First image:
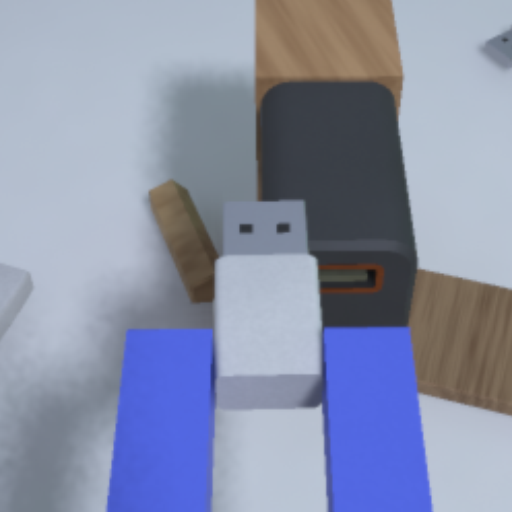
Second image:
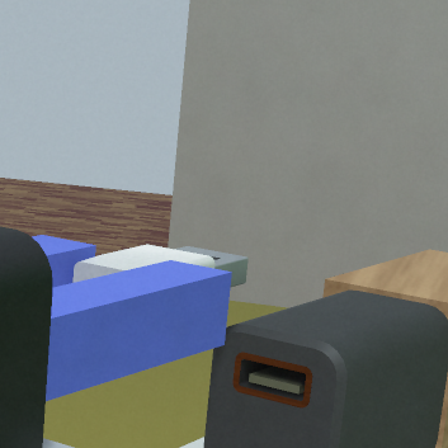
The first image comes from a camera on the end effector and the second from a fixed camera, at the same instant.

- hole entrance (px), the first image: (338, 278)
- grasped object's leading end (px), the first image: (264, 210)
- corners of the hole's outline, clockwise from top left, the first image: (300, 269), (377, 269), (374, 287), (299, 288)
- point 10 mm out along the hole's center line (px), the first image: (341, 328)
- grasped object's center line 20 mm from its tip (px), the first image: (267, 317)
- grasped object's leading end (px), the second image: (216, 264)
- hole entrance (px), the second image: (272, 379)
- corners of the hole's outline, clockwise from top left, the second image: (241, 358), (306, 373), (303, 401), (238, 385)
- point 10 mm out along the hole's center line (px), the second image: (240, 391)
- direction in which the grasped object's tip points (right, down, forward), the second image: [0.66, -0.22, 0.72]
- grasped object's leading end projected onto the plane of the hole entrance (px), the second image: (221, 263)
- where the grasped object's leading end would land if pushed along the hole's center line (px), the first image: (264, 202)

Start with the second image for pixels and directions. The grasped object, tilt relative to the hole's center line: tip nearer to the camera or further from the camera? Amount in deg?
1° further

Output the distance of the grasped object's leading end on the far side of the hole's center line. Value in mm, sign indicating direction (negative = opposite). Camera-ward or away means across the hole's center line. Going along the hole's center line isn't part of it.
2.9

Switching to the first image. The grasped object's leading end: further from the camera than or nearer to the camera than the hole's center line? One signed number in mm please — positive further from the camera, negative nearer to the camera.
-18.4

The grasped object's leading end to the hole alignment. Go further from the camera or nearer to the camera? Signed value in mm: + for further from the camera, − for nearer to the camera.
18.4

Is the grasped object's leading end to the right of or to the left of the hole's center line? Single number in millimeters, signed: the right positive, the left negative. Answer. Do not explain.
-11.0

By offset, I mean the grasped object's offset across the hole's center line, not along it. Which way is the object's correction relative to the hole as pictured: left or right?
Right

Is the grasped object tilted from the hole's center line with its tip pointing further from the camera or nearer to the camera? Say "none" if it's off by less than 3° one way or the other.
none

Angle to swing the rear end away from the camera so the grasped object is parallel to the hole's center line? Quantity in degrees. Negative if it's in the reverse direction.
0
